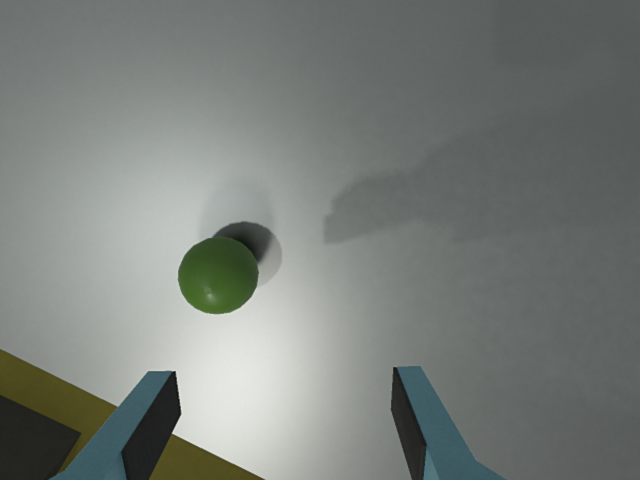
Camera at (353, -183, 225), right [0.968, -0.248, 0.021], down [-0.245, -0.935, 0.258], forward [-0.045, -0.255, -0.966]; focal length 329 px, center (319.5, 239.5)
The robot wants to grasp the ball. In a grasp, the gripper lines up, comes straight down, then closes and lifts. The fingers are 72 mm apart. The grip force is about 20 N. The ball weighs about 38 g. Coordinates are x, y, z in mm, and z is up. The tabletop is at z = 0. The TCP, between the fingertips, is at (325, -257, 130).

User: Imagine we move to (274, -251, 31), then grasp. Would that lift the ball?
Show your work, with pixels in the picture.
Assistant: Open fingertips: (161, 291) and (275, 290)
Their height above the table: 31 mm
Way in: clear.
The fingers overlap it by 19 mm from their tips.
Width at the pads: 47 mm
Once gripped, the pads press on it about 15° from head-on.
Weight: about 38 g
Center of mass: (219, 275), 9 mm horizontally from the middle of where it's gripped
The pads can hold that.
Answer: Yes
